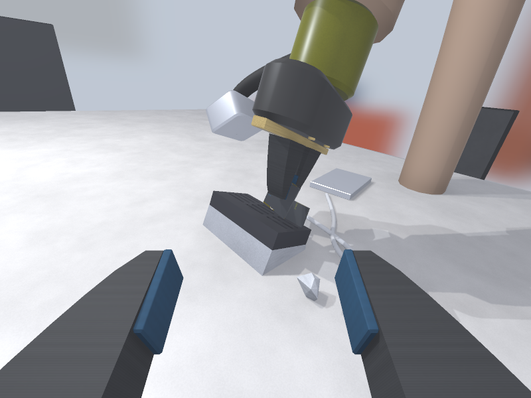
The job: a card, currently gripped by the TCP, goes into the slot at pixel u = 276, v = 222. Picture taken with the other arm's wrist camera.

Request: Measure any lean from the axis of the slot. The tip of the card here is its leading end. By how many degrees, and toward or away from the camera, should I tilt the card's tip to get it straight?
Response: 21 degrees, toward the camera.
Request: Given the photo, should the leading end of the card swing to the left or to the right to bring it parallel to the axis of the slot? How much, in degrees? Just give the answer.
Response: right, 6 deg
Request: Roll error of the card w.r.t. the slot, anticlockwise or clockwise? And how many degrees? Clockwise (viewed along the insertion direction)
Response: anticlockwise, 12 deg
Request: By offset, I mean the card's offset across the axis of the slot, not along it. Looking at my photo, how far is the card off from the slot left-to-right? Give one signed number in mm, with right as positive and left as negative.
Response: -5.7 mm
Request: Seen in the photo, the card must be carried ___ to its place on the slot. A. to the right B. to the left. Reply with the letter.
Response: A
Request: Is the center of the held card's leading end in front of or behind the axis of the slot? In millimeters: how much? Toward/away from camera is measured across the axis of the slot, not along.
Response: Hard to tell from this view: somewhere between 6.0 mm in front and 7.0 mm behind. I'd look again from closer, or from another side.
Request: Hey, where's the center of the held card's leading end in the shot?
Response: [273, 210]
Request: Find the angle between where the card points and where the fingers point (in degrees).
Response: 21 deg
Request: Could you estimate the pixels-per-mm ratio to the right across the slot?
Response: 1.1
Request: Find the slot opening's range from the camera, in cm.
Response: 21.2 cm
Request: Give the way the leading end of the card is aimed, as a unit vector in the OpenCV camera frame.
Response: [-0.33, 0.77, 0.55]
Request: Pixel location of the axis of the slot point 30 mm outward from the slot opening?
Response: [287, 190]
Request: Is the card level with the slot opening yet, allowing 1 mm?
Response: no
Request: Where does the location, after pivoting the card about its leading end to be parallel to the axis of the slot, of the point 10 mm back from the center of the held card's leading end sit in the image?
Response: [277, 199]
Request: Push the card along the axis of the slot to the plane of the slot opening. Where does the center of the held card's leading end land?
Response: [270, 221]
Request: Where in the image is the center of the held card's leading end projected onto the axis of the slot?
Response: [280, 211]
